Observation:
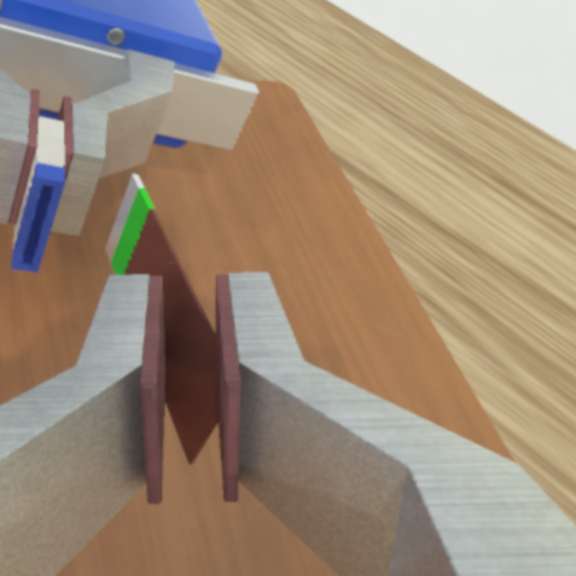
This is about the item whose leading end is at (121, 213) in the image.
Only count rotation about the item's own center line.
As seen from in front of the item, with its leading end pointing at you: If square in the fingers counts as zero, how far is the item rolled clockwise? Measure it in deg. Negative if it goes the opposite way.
-22
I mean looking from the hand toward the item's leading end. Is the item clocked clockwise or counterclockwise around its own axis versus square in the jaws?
Clockwise
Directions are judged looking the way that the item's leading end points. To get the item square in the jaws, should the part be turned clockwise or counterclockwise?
Counterclockwise
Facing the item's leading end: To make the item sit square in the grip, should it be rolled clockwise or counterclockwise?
Clockwise
